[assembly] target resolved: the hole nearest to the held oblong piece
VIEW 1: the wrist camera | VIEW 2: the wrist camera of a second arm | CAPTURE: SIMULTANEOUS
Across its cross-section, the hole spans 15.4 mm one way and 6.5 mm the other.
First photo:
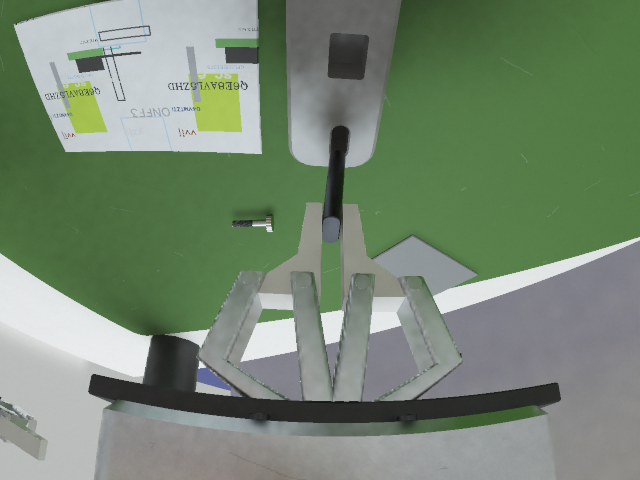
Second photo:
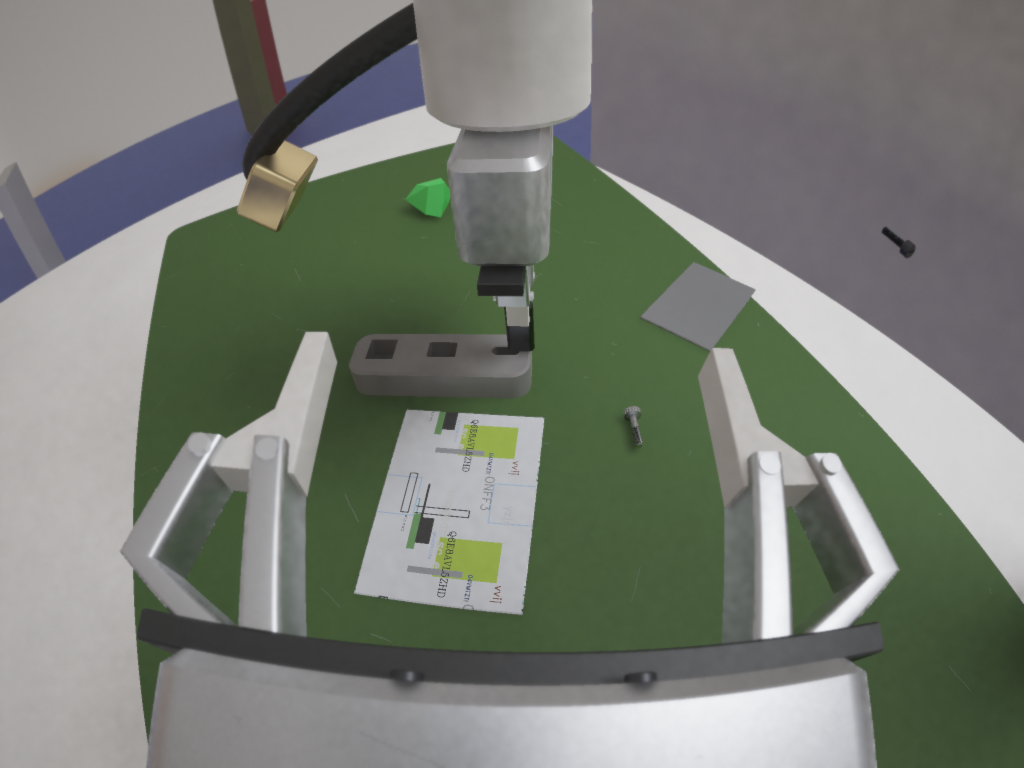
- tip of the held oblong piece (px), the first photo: [336, 164]
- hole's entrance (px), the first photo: [339, 142]
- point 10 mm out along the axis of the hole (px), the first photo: [339, 159]
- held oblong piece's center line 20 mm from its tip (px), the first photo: [333, 201]
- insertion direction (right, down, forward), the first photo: [0.01, -0.81, 0.59]
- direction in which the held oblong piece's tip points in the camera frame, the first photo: [0.08, -0.80, 0.59]
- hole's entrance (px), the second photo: [505, 350]
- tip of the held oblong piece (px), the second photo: [521, 347]
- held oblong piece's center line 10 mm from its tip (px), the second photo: [520, 335]
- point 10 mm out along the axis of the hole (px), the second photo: [504, 337]
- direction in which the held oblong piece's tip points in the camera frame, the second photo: [0.06, 0.62, 0.78]
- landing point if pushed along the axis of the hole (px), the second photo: [521, 350]
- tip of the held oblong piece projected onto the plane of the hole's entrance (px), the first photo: [336, 159]
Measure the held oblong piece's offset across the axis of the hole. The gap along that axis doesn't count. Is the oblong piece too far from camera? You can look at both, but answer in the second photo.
No
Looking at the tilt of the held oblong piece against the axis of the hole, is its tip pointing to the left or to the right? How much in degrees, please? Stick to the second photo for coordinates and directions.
0.5° right
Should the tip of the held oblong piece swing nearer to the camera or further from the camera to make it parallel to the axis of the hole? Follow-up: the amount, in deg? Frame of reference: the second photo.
4.1° nearer
